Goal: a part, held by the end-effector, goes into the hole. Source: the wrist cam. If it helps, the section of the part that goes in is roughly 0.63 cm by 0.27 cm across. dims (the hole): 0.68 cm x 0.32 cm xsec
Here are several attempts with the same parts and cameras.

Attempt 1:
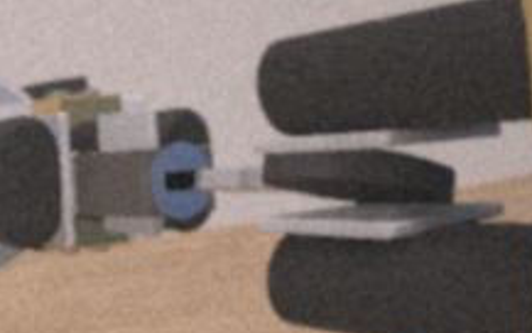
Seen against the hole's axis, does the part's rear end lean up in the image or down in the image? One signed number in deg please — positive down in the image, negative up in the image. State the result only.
-0.1

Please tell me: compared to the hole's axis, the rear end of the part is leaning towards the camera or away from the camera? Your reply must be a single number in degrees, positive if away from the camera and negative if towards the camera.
+0.5

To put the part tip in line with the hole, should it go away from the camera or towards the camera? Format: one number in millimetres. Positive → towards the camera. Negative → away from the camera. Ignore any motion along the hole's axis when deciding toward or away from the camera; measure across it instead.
-1.2

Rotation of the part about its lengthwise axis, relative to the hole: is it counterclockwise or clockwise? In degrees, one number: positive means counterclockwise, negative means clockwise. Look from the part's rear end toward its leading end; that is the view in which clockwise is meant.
-13.5

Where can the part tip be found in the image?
(200, 180)

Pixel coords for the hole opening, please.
(181, 180)

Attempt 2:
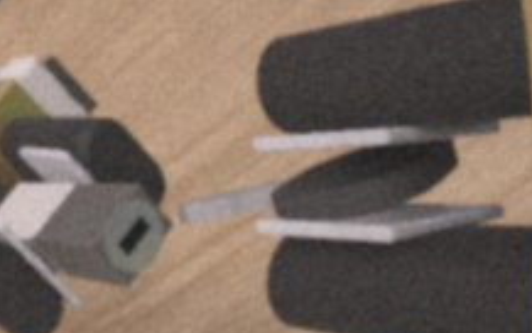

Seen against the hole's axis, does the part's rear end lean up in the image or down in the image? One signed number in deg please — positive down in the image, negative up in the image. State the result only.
-9.7

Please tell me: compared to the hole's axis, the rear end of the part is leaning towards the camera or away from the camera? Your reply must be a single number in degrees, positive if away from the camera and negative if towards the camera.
+10.4

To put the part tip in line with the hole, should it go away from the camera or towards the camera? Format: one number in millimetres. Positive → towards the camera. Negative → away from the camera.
-4.5

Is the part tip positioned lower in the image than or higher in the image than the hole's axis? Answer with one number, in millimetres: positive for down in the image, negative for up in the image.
-4.2

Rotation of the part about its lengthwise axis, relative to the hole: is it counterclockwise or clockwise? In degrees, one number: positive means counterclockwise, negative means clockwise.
-29.0

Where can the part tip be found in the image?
(181, 212)

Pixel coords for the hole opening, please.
(134, 235)

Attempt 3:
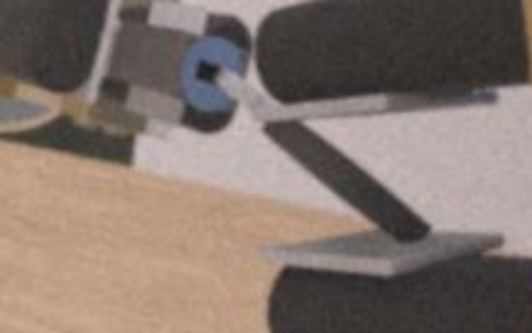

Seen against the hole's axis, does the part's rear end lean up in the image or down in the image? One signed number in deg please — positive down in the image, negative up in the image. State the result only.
+14.7

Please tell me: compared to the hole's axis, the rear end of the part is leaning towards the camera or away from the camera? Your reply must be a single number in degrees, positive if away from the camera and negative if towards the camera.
-0.8

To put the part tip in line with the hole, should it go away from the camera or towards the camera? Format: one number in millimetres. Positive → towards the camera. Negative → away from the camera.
-4.5

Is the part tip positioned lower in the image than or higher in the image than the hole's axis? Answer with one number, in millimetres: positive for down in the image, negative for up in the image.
-0.1

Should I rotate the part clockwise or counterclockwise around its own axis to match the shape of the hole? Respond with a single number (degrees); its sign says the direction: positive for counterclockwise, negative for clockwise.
+13.0

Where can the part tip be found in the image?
(222, 75)

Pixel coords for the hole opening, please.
(212, 73)

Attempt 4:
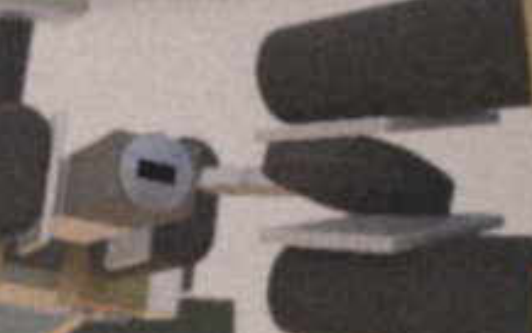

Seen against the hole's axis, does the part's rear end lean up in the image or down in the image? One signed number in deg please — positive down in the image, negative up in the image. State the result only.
+11.0

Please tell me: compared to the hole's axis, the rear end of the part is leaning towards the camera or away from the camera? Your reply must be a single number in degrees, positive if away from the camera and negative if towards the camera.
+6.2

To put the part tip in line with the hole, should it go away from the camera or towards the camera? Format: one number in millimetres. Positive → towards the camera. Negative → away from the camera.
+6.4

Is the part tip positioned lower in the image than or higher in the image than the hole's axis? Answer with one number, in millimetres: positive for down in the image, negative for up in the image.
+3.6

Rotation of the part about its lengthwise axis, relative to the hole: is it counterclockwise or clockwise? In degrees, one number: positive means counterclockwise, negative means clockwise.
-7.7

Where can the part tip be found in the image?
(202, 180)

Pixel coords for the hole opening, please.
(156, 171)

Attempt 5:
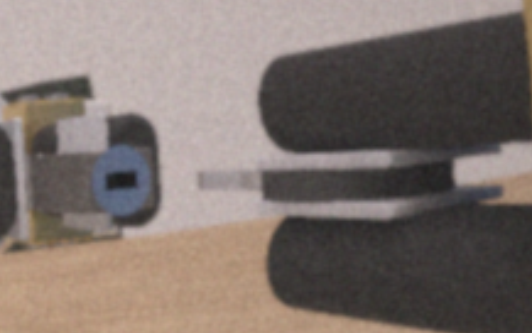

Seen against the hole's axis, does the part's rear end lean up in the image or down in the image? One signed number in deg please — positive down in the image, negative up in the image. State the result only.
0.0

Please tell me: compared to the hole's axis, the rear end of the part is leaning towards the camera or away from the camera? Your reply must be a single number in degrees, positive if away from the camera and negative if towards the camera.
0.0

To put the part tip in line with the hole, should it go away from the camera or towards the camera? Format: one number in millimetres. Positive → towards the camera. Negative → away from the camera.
0.0

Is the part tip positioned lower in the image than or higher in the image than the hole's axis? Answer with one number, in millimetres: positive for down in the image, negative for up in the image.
0.0

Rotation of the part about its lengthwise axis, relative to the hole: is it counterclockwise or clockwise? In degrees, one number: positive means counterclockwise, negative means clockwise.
0.0

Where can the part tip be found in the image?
(202, 180)

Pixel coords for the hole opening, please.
(121, 180)

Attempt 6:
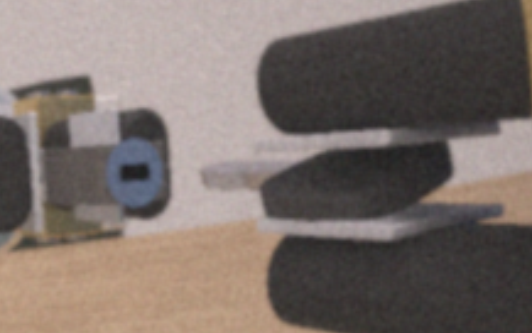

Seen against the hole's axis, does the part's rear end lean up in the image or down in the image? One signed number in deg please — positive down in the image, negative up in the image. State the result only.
+1.2

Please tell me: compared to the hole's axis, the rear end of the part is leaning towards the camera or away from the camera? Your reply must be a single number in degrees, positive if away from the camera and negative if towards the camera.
-1.7

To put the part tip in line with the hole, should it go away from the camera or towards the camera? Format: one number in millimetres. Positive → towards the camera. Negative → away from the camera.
-3.7

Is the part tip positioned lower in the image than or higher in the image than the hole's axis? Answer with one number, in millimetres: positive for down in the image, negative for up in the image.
+0.7

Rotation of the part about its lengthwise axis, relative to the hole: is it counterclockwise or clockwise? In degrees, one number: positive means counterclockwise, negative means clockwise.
+15.6

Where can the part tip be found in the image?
(206, 175)

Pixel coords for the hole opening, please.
(134, 172)

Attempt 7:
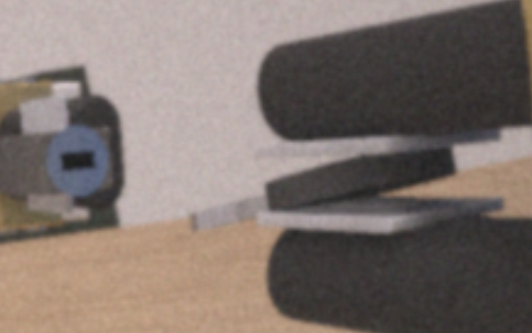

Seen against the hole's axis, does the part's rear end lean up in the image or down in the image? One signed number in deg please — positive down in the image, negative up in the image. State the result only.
-11.5

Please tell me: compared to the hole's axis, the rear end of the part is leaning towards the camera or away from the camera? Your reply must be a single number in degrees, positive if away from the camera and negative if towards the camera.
+4.5

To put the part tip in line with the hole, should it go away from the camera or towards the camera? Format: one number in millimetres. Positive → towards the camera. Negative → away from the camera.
+6.3

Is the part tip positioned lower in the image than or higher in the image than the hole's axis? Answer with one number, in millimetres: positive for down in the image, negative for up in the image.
+9.6

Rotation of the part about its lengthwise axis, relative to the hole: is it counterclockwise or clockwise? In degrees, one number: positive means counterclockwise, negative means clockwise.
-0.7

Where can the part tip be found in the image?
(194, 222)

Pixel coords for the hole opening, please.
(77, 160)

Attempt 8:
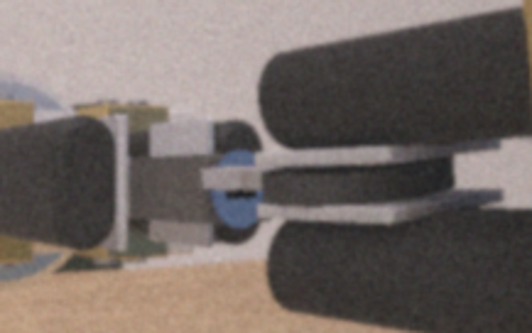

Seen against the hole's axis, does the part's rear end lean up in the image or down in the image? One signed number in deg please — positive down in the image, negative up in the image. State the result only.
+0.3

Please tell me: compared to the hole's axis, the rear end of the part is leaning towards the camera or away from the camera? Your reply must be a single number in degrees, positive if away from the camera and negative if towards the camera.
+0.1

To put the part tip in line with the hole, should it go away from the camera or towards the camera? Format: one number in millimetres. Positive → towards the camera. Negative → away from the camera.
-8.9

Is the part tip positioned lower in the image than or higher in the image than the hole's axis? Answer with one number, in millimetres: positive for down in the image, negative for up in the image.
-1.6

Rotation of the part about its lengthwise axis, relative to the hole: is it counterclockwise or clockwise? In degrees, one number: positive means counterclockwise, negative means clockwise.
+7.1

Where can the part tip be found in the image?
(202, 178)

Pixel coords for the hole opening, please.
(241, 188)
